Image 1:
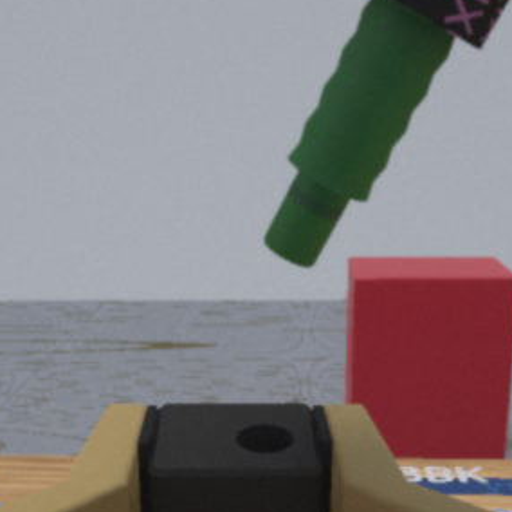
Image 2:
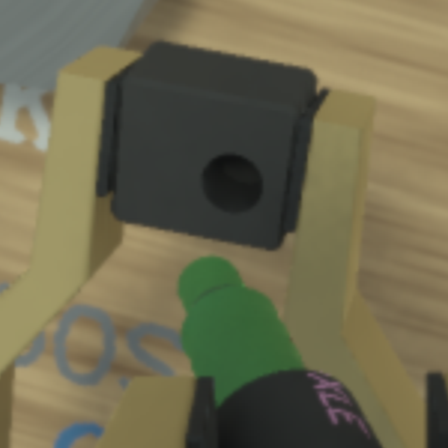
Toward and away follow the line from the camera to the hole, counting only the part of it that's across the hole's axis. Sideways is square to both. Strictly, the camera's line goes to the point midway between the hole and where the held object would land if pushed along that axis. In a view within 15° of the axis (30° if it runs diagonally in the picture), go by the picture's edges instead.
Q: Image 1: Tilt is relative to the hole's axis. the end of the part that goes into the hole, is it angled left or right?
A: left
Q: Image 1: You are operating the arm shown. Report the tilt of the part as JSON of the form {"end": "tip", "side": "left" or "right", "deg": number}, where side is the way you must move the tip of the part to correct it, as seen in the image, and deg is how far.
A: {"end": "tip", "side": "right", "deg": 26}
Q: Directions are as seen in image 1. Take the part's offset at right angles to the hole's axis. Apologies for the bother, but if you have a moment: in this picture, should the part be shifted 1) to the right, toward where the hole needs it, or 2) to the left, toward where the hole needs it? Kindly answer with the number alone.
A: 2
